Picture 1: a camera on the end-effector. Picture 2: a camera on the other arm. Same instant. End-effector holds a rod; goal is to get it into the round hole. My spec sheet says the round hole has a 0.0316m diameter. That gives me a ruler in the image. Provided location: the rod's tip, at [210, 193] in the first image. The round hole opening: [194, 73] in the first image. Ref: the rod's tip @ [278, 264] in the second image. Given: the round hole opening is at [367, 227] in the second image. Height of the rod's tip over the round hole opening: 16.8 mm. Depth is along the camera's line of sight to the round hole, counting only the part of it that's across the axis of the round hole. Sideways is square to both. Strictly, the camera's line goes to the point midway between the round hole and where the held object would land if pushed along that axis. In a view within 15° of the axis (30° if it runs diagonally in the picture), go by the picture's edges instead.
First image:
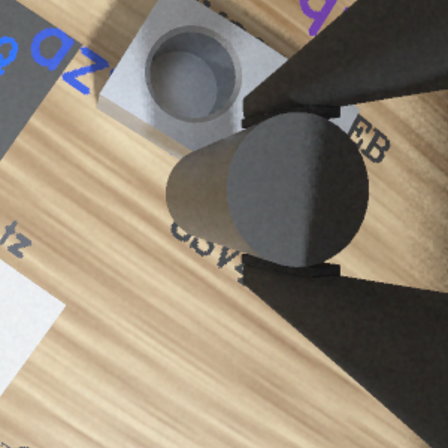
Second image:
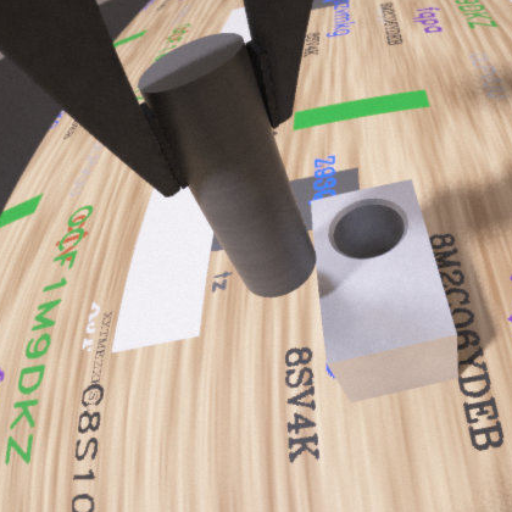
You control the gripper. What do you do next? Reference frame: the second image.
Move the rod 39.2 mm to the right and 17.1 mm away from the viewer. Then guide it straight in.
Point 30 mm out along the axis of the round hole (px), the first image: [211, 55]
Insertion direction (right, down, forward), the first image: [0.02, 0.00, 1.00]
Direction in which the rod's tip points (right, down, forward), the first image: [0.02, 0.01, 1.00]
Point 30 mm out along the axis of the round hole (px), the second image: [355, 176]
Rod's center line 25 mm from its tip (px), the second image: [257, 219]
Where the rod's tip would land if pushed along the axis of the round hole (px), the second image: [291, 289]
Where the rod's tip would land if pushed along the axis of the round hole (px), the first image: [200, 193]

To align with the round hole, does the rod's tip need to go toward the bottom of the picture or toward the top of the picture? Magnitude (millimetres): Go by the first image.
42.8 mm up
